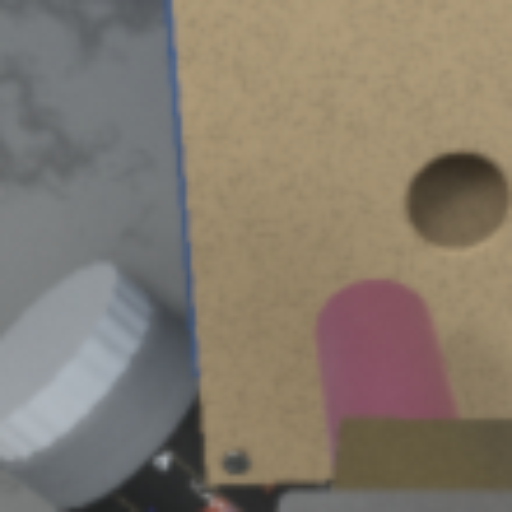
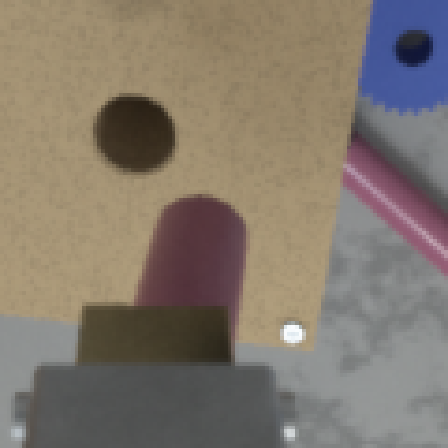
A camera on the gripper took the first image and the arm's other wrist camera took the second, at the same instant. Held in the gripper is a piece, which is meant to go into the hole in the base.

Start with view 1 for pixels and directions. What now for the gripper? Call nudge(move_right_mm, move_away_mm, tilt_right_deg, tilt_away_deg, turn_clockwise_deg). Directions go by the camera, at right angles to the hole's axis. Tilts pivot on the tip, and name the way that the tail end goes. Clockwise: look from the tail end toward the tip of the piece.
nudge(17.7, 4.1, 0, 0, 0)
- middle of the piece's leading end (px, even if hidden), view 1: (373, 326)
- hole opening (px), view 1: (459, 204)
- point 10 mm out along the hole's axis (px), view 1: (469, 230)
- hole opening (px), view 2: (133, 135)
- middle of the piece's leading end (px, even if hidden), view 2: (202, 232)
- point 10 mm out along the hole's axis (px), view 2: (126, 156)
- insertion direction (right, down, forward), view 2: [0.09, -0.60, 0.79]
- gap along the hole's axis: 38.2 mm
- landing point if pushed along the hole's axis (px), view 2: (220, 141)
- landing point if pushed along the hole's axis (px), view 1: (350, 210)
